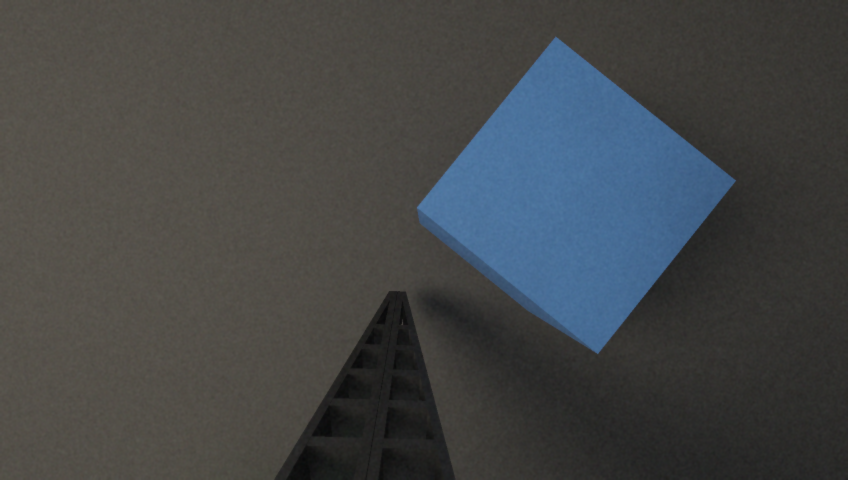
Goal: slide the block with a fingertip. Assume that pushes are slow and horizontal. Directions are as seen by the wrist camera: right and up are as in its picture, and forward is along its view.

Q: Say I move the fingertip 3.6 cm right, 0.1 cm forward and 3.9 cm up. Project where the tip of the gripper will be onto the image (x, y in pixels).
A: (486, 203)

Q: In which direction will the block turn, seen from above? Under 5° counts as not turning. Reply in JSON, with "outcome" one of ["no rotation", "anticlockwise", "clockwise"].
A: {"outcome": "clockwise"}
